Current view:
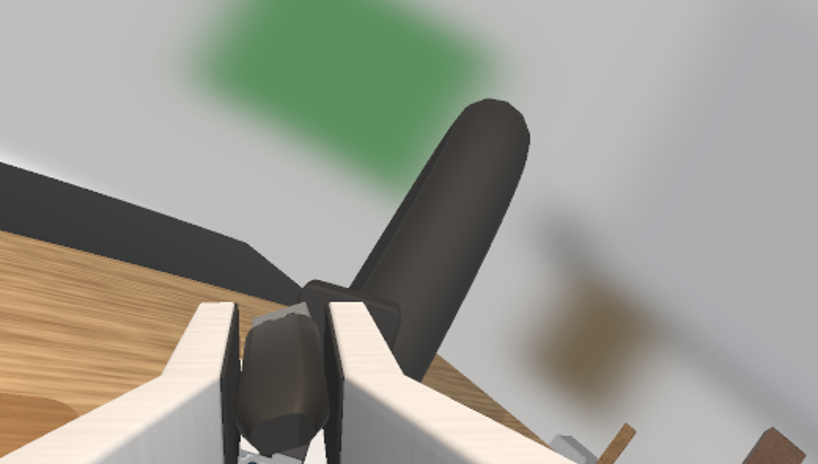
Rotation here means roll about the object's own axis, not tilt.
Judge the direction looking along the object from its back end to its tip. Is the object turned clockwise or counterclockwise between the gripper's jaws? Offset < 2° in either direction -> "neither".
Counterclockwise
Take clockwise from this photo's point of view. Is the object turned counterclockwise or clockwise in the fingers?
Counterclockwise
